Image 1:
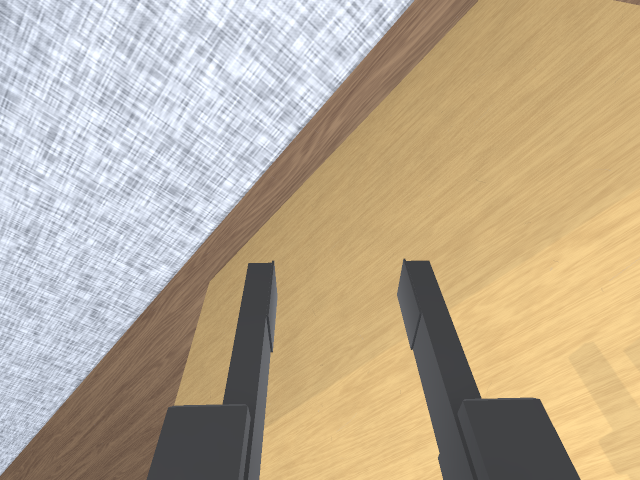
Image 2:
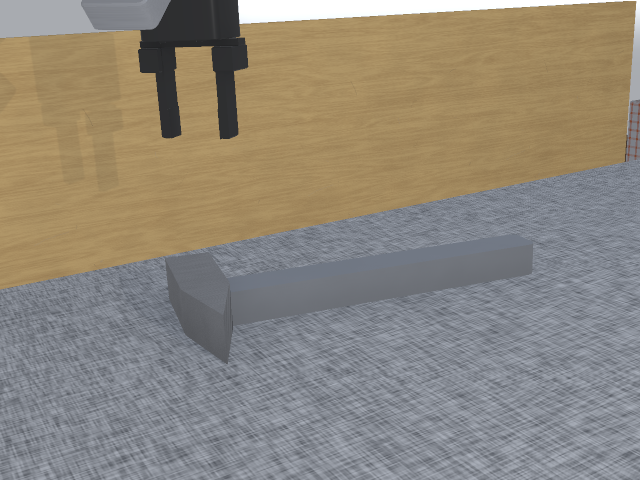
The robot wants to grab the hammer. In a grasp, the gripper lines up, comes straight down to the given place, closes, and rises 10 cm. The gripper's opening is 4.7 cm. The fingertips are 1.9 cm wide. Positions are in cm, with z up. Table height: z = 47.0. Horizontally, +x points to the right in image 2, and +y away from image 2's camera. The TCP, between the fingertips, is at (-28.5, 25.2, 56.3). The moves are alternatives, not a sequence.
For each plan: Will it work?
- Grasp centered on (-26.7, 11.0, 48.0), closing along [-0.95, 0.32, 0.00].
No.
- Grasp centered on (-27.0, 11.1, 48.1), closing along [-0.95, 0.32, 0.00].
No.
